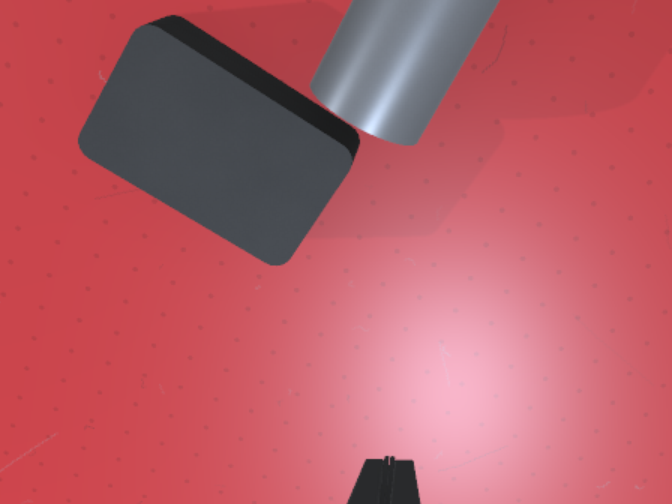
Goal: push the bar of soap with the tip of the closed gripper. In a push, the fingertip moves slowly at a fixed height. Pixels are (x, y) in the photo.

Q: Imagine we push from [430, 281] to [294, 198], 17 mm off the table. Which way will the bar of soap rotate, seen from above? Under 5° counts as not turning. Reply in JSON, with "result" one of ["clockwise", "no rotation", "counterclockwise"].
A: {"result": "no rotation"}
